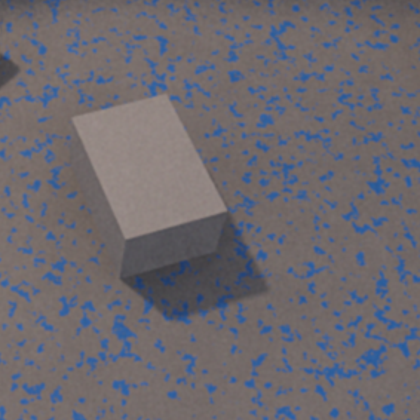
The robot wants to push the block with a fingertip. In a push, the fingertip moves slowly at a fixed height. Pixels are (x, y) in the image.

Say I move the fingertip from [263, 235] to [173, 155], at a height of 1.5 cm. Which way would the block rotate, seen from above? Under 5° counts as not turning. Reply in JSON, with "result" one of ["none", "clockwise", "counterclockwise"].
{"result": "counterclockwise"}
